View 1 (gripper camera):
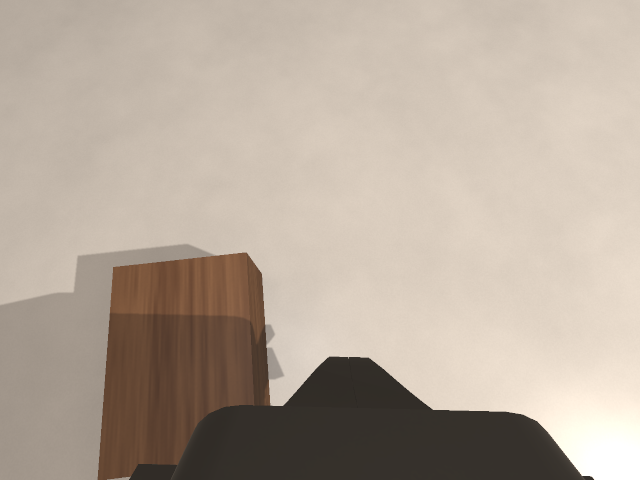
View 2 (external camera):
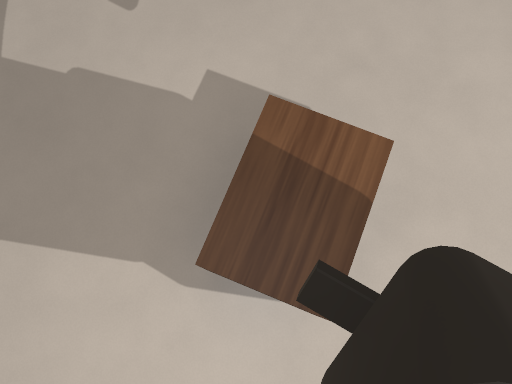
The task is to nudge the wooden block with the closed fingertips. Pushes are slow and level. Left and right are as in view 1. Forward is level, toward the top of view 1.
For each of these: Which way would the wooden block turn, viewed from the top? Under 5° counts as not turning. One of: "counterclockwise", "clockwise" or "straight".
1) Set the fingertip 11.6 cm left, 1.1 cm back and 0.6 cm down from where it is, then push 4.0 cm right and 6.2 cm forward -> clockwise
